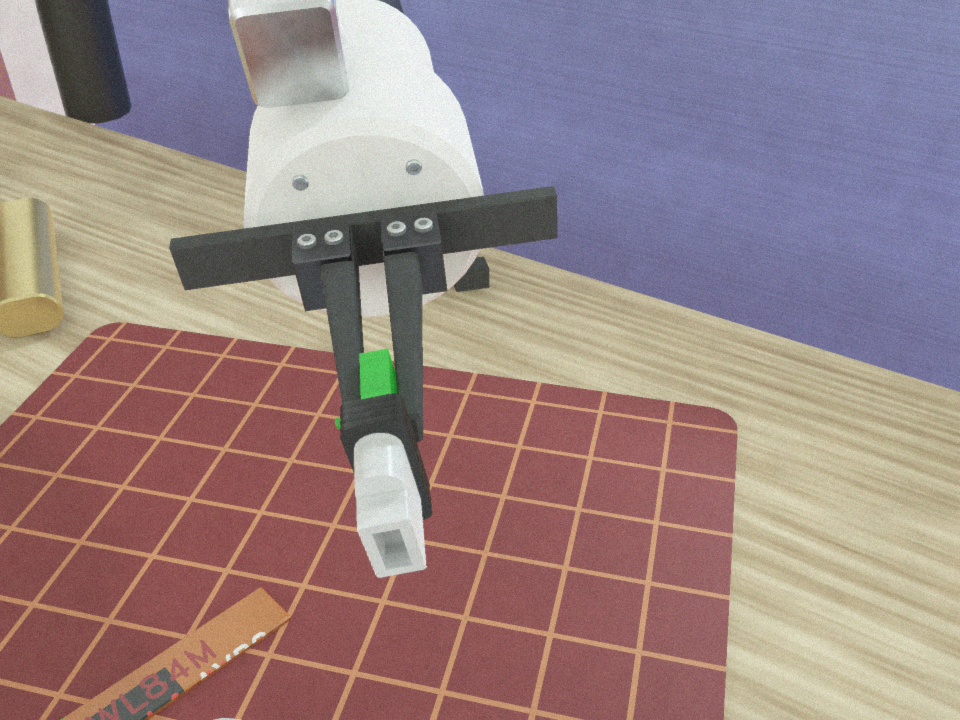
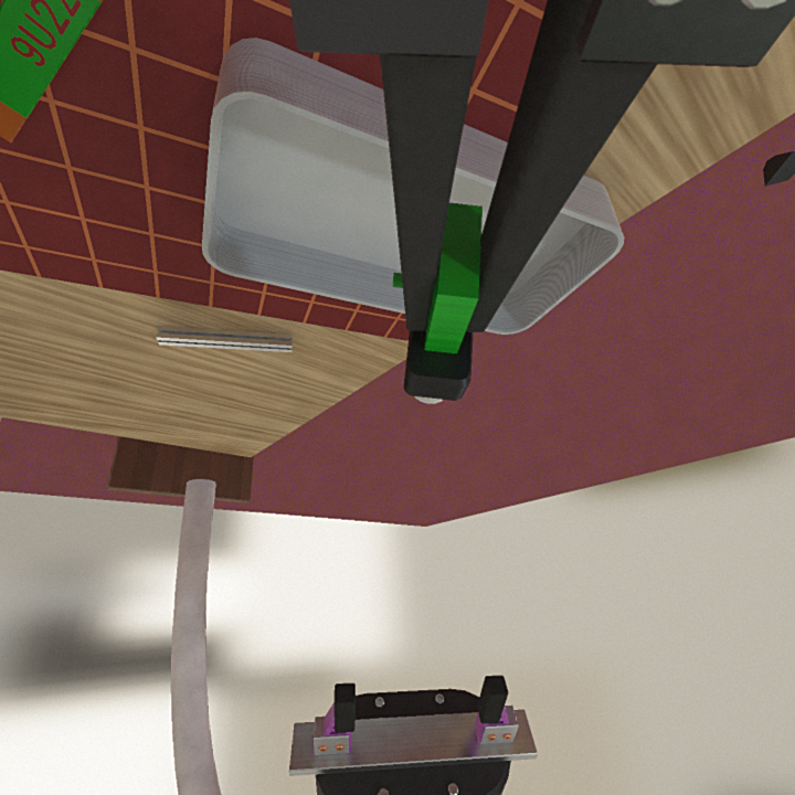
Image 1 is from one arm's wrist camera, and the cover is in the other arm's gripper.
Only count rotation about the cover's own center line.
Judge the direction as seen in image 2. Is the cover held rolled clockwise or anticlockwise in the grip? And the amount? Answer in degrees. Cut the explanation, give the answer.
clockwise, 5°
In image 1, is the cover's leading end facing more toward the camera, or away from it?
toward
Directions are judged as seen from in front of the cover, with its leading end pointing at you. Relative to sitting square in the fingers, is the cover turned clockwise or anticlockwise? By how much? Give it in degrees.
anticlockwise, 5°
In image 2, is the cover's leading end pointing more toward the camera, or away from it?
away
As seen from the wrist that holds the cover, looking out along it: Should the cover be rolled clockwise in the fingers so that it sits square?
no
